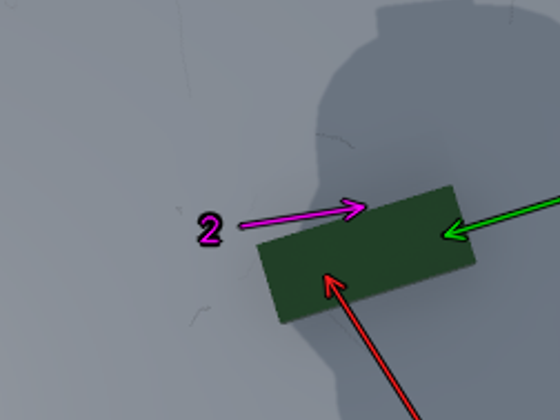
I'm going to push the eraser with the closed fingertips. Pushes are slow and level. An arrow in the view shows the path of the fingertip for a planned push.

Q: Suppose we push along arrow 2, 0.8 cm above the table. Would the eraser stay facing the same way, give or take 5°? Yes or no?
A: Yes
